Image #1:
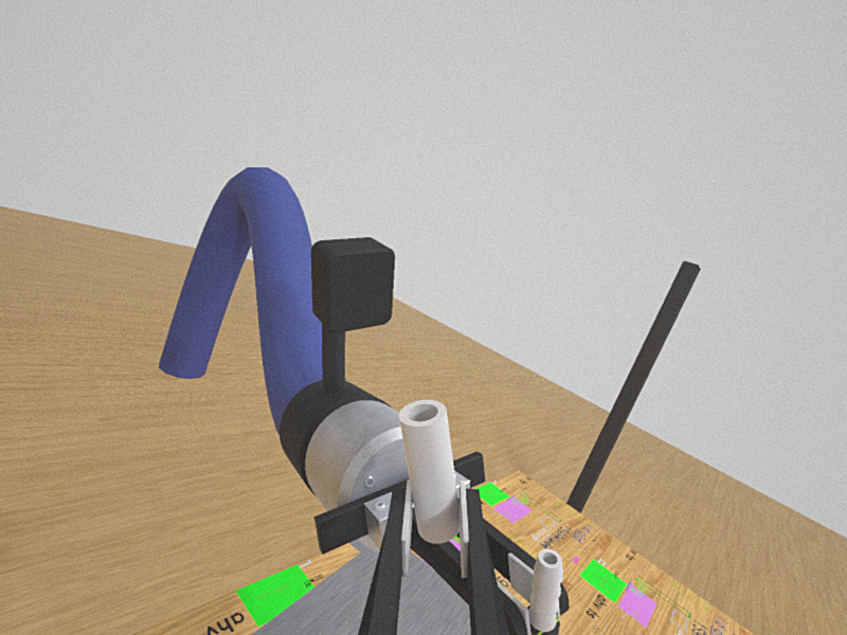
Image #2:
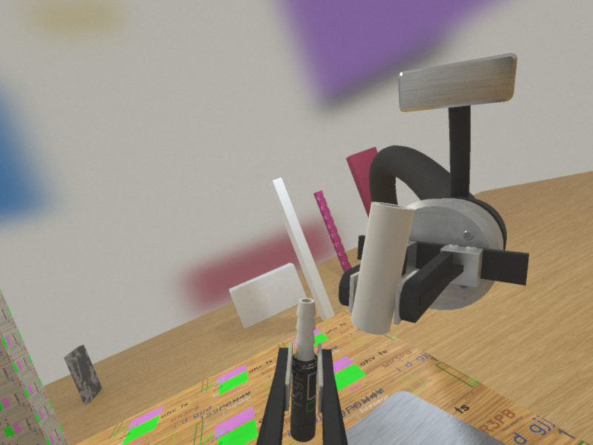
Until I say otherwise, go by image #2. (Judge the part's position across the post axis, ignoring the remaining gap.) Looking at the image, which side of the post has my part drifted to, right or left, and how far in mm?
Right, 23.9 mm
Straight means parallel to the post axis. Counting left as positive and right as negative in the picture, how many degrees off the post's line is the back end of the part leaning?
-6.6°
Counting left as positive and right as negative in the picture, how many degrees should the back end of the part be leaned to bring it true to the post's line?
6.6°
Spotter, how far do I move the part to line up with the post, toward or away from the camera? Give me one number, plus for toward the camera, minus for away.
-22.7 mm
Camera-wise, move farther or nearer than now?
Farther
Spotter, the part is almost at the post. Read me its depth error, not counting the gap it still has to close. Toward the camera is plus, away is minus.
+22.7 mm
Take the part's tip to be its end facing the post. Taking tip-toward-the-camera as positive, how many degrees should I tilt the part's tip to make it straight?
3.4 degrees
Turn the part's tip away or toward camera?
toward
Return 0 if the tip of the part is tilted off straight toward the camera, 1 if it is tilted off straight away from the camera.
1
